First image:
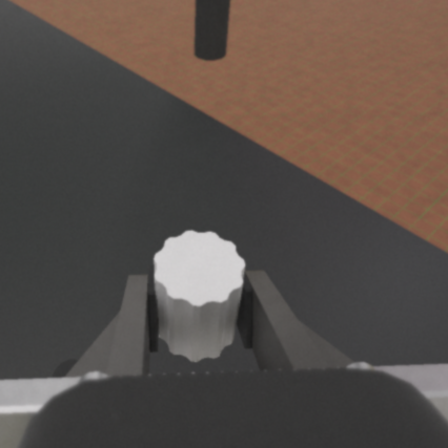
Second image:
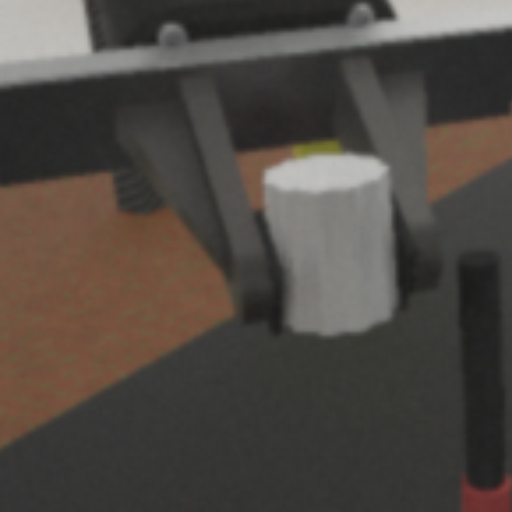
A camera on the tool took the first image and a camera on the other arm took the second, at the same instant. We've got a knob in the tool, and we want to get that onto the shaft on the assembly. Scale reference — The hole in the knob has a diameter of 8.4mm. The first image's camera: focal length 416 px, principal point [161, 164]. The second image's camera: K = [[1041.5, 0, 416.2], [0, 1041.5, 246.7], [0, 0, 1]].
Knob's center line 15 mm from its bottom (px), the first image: [197, 287]
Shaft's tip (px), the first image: [69, 376]
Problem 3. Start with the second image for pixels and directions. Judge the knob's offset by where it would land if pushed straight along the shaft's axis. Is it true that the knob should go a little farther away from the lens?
Yes
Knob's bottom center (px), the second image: [337, 308]
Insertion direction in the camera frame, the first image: [0.03, 0.77, 0.63]
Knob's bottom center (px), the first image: [196, 322]
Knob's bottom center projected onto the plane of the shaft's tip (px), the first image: [196, 324]
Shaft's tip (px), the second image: [479, 257]
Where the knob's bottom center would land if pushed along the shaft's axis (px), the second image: [337, 312]
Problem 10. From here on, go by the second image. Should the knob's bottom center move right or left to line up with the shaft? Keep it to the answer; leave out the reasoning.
Right
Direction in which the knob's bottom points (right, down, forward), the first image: [0.03, 0.77, 0.63]
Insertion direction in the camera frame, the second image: [0.05, 0.93, 0.36]
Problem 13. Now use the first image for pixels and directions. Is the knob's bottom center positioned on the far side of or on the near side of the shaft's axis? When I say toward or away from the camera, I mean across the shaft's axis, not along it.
Far side
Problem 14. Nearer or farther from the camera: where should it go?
nearer
